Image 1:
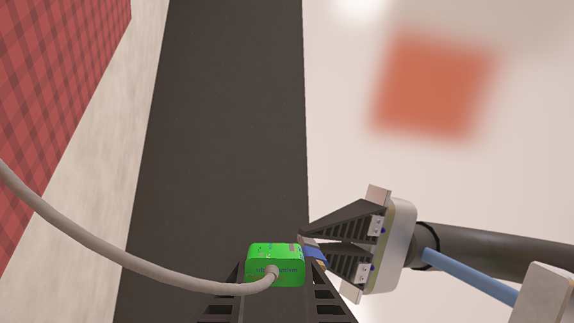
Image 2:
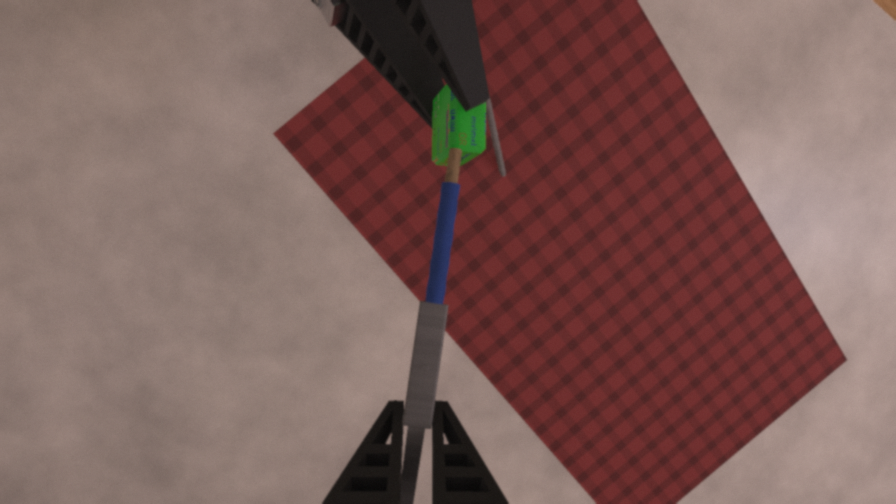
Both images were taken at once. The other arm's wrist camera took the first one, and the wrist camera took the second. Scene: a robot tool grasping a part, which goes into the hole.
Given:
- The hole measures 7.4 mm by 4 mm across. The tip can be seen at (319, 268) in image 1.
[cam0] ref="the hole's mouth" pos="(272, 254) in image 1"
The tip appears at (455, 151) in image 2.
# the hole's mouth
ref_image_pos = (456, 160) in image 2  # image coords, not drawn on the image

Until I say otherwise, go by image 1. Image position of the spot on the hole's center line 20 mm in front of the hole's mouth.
(272, 242)
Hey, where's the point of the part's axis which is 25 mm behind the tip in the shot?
(314, 257)
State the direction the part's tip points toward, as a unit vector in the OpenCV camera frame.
[0.02, -0.07, -1.00]
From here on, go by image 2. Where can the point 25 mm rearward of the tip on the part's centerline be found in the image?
(443, 235)
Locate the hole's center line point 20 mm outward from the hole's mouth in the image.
(455, 218)
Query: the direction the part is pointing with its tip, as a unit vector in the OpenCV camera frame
[0.14, -0.99, 0.08]
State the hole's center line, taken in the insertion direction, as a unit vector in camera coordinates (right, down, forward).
[0.02, -1.00, 0.04]
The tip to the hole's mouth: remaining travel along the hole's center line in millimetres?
3 mm
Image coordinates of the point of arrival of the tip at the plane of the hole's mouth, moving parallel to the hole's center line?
(455, 140)
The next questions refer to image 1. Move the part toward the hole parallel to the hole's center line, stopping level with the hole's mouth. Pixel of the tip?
(320, 270)
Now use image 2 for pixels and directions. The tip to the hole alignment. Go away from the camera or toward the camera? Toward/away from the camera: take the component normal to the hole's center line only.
away
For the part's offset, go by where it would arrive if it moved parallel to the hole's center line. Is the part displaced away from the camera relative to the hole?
No
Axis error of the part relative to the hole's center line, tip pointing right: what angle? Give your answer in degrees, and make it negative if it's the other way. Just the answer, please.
6.9
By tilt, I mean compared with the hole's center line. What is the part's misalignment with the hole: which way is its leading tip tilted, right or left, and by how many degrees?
Right, 6.9 degrees
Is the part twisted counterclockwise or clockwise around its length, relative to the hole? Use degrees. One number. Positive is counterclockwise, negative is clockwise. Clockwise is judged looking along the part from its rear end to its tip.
14.7
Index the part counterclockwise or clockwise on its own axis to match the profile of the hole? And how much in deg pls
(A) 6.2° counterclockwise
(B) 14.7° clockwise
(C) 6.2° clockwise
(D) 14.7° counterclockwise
B
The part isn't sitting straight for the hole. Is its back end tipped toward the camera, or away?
Toward
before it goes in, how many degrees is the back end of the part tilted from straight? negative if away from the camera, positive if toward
+2.6°
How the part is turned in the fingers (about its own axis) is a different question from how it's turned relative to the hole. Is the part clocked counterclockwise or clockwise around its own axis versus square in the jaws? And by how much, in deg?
counterclockwise, 0.3°
